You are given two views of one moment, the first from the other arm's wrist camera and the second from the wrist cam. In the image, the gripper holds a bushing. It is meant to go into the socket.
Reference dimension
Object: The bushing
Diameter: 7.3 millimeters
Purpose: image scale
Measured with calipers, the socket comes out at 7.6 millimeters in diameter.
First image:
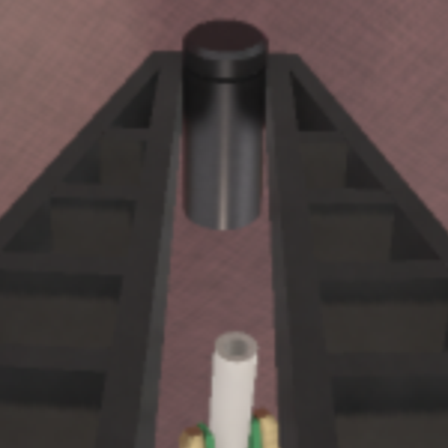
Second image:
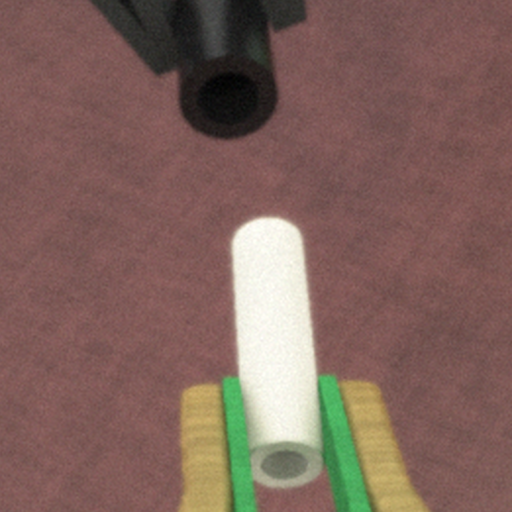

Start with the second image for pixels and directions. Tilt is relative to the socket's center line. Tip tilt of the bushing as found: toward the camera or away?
As found, the tip is tilted 3° toward the camera.
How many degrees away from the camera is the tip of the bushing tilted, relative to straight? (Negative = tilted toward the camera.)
-3°
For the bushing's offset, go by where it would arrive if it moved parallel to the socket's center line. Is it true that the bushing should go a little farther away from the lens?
Yes
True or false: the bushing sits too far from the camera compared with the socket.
False
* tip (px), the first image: (236, 347)
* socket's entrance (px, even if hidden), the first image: (222, 207)
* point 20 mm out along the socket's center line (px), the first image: (220, 304)
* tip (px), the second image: (267, 244)
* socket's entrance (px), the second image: (228, 98)
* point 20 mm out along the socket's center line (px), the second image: (237, 200)
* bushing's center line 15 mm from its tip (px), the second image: (275, 349)
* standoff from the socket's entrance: 29 mm
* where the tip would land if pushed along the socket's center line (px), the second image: (250, 88)
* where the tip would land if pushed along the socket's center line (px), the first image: (241, 208)
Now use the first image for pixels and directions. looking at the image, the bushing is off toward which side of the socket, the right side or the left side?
the right side
